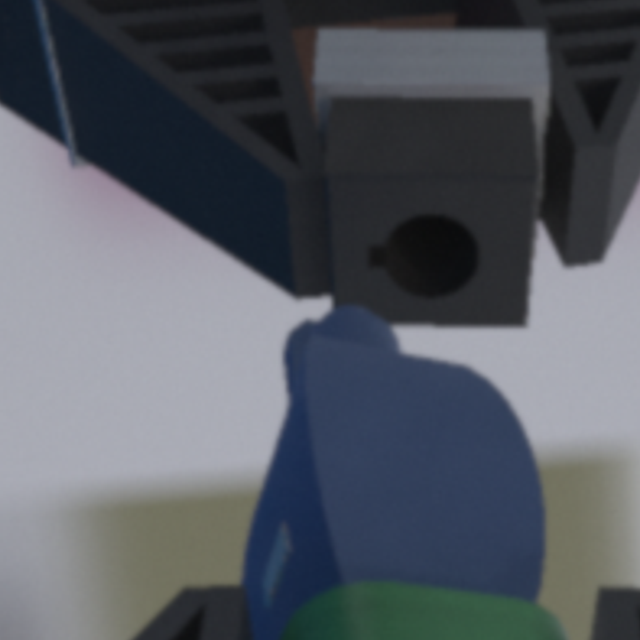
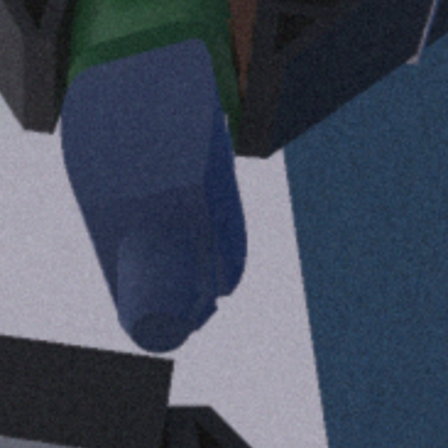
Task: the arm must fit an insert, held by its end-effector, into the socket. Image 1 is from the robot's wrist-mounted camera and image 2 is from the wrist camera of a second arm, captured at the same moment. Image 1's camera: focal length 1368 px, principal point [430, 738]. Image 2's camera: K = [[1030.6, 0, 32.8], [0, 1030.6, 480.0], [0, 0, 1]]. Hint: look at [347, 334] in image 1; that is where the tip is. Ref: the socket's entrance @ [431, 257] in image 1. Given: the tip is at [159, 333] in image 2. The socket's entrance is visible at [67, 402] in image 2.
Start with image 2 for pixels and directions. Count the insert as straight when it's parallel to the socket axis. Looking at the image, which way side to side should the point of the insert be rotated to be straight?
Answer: Left
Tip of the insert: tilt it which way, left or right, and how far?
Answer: 8° to the left
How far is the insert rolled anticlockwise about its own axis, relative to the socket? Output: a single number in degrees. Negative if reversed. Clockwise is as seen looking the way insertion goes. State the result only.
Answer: -19
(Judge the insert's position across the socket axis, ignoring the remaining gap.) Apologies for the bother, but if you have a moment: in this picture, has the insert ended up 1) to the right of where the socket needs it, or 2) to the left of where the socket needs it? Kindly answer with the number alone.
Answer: 1
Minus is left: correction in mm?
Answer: -8 mm
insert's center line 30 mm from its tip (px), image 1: [386, 571]
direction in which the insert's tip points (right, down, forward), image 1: [-0.14, -0.80, 0.59]
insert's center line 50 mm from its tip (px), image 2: [156, 76]
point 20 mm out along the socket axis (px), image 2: [100, 273]
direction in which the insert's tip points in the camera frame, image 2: [-0.07, 0.79, -0.61]
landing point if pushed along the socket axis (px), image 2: [144, 414]
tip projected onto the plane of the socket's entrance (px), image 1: [351, 256]
